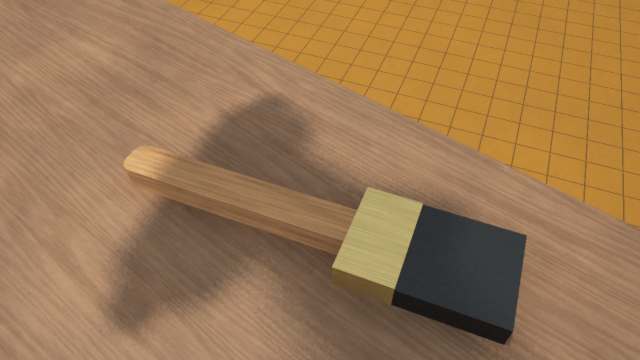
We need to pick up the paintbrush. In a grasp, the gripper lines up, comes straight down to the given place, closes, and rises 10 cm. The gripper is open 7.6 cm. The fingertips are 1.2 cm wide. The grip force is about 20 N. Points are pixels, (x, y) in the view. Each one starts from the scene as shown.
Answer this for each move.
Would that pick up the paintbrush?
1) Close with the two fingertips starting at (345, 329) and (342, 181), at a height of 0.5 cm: Yes.
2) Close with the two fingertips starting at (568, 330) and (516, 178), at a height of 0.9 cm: No.
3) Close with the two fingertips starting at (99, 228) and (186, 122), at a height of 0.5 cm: Yes.
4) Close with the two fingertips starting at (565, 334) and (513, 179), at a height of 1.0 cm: No.
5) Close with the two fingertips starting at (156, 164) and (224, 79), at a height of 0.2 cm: No.
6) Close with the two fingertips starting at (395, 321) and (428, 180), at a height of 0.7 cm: Yes.
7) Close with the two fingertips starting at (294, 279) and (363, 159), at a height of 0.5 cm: Yes.
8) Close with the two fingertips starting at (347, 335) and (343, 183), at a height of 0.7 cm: Yes.
